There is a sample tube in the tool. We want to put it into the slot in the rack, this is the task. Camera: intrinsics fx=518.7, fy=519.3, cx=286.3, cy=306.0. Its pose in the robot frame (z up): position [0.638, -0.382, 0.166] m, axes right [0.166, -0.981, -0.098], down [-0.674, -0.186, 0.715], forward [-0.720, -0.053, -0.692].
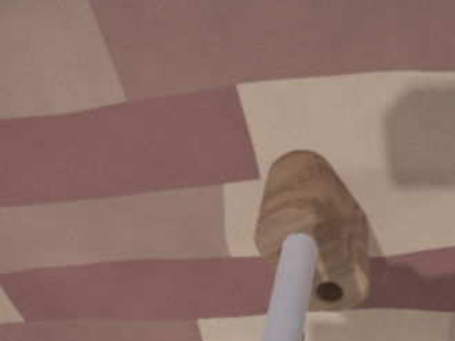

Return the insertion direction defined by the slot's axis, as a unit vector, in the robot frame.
[0.00, 0.00, -1.00]
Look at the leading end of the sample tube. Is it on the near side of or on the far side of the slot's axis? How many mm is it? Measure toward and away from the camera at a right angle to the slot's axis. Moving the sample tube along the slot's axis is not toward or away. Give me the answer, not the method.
Near side, 40.3 mm
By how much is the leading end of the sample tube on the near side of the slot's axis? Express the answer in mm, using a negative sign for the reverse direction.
+40.3
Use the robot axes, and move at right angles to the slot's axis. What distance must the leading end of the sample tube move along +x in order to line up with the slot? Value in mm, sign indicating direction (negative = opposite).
-38.5
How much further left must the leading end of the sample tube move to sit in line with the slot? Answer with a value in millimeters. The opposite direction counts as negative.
-9.6
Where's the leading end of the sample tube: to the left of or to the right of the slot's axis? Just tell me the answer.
Left
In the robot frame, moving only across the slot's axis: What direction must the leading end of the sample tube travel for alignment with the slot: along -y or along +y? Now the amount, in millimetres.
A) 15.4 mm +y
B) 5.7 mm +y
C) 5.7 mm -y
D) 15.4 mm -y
D
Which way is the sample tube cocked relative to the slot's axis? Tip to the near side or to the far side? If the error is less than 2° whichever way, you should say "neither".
Near side
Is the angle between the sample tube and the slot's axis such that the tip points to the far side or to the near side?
Near side
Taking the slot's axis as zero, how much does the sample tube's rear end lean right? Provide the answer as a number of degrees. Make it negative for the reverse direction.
-3
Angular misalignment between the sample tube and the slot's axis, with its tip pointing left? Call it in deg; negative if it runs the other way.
-3
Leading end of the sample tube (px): (300, 244)
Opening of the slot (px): (329, 293)
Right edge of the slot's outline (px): (342, 294)
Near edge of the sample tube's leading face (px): (301, 233)
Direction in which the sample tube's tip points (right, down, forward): [0.16, -0.79, 0.59]
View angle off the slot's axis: 44°
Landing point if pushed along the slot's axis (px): (307, 192)
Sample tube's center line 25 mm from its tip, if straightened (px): (291, 314)
